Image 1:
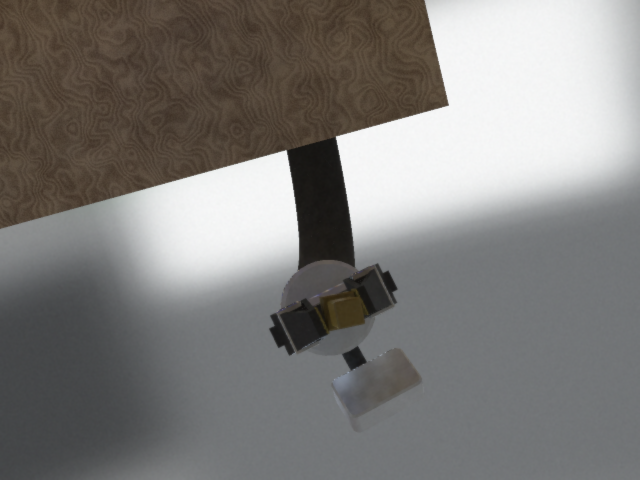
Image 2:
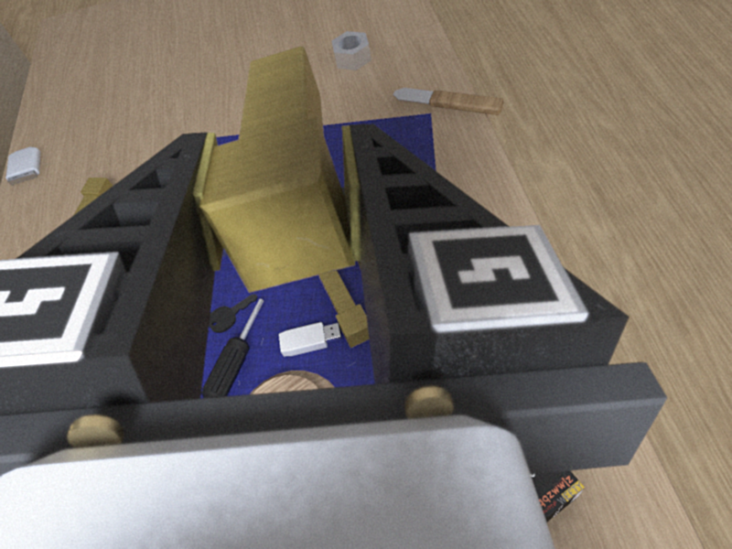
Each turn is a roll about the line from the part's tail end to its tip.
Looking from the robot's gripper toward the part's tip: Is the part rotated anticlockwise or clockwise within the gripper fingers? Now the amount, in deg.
14 deg anticlockwise
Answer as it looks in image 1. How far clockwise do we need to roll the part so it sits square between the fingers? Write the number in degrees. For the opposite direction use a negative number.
-14
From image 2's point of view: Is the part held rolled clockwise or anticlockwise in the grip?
anticlockwise
